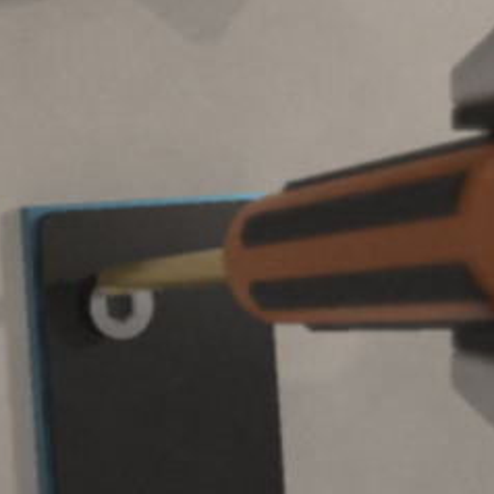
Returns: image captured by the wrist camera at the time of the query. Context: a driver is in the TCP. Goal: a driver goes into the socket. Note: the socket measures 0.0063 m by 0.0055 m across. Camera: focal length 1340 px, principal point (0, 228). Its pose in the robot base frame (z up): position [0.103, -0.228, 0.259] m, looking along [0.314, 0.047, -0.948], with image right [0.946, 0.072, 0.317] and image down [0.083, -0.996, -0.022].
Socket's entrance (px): (122, 304)
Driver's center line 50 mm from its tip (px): (213, 267)
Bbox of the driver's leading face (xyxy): [96, 267, 120, 294]
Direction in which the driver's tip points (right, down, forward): [-0.26, 0.08, 0.96]
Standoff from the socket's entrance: 0 mm
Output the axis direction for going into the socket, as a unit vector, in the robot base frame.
[0.00, 0.00, -1.00]
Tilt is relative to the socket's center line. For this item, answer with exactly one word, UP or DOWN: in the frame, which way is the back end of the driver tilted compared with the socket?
UP
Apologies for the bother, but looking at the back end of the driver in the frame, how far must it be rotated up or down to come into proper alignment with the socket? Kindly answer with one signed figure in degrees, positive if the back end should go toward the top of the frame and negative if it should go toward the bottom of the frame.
-3°
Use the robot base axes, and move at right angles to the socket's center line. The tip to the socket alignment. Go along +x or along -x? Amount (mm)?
+x, 3 mm
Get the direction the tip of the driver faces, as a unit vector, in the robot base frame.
[0.06, -0.05, -1.00]
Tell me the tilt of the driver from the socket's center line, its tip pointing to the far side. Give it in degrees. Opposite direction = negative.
4
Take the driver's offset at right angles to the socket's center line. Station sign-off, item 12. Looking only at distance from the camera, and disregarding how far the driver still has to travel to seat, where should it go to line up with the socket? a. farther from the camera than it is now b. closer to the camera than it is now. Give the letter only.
a
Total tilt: 5 degrees
